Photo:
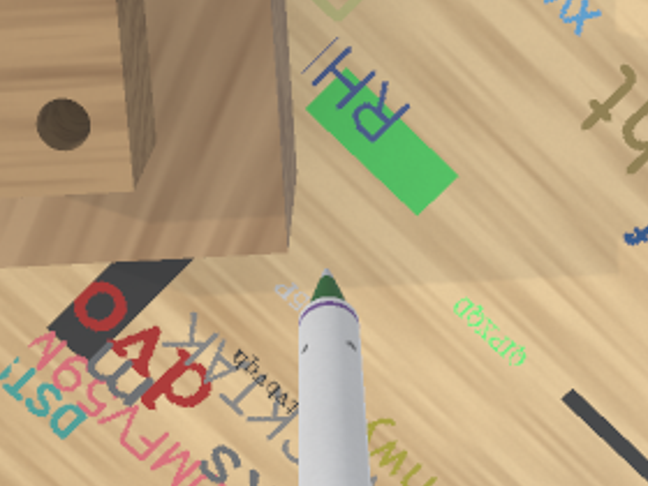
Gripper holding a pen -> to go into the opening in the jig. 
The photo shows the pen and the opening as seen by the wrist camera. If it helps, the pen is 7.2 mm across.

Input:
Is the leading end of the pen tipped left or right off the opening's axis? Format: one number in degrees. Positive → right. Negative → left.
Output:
-4.6
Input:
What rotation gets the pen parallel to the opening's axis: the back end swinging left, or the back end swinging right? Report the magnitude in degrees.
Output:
left, 4.6°
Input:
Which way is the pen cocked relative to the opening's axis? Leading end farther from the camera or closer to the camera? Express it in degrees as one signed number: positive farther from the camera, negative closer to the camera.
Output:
-7.8
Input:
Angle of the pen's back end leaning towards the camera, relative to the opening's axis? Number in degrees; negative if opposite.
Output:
-7.8
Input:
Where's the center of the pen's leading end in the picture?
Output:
(326, 270)
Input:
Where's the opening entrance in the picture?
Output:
(63, 124)
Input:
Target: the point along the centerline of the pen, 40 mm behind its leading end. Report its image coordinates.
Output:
(333, 457)
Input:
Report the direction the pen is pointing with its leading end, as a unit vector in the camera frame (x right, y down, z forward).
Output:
[-0.03, -0.40, 0.92]
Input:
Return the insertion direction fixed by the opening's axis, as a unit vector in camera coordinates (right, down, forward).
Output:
[0.00, -0.25, 0.97]
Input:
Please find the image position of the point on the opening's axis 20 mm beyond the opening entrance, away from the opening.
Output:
(36, 162)
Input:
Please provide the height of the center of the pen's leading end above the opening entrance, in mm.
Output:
29 mm
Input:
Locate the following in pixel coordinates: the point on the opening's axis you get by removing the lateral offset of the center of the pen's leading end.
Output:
(22, 181)
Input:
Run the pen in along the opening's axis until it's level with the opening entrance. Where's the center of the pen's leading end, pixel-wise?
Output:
(329, 203)
